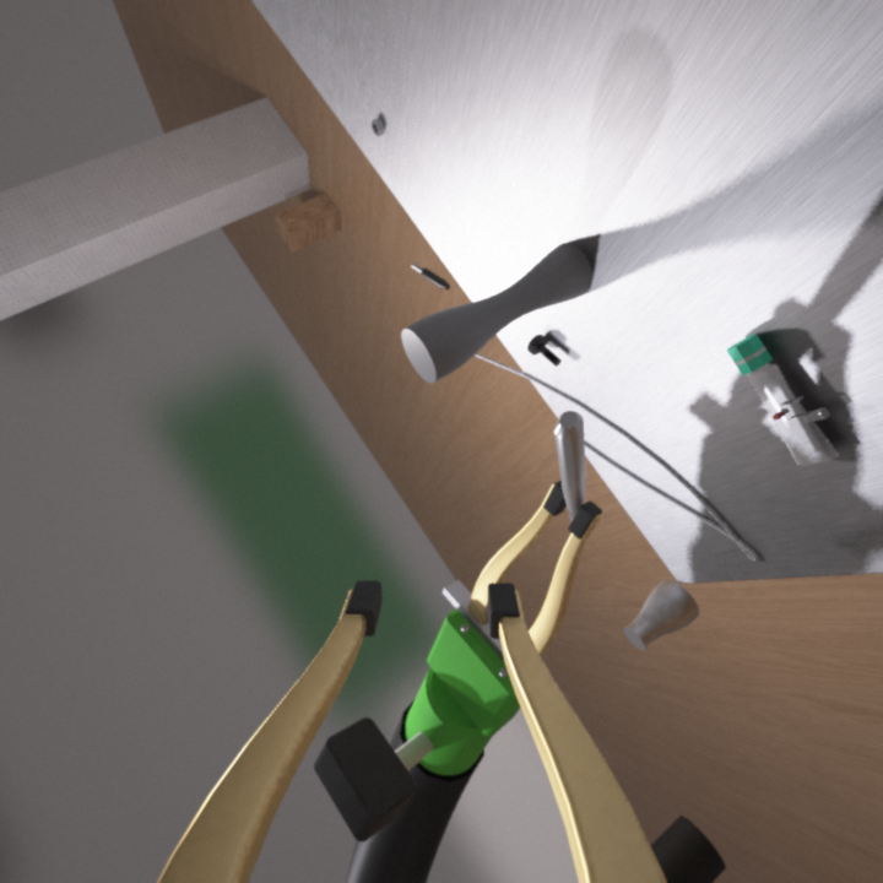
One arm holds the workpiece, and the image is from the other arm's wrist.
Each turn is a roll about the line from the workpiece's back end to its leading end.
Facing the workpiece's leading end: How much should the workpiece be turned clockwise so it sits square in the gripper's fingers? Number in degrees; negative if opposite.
22
